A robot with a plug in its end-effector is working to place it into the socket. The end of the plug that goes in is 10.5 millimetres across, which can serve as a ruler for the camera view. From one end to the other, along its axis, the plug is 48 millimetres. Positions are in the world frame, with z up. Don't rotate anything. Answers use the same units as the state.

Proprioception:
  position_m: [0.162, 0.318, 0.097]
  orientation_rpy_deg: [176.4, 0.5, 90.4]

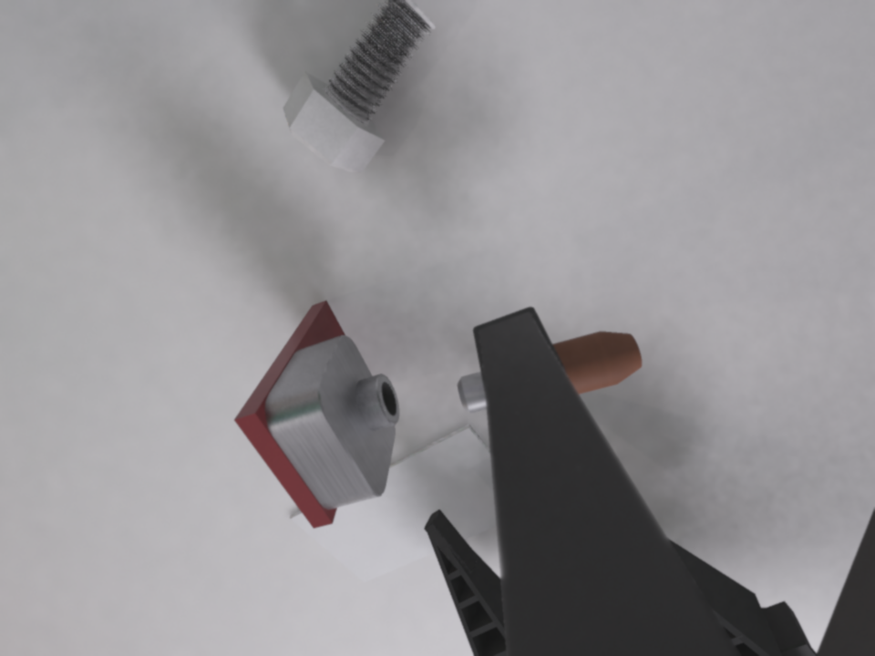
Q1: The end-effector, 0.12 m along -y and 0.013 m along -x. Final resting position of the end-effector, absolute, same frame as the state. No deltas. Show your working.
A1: Now at [0.162, 0.318, 0.097]
Move by [-0.013, -0.120, 0.000]
x: 0.162 - 0.013 = 0.149
y: 0.318 - 0.120 = 0.198
z: 0.097 + 0.000 = 0.097
Answer: [0.149, 0.198, 0.097]
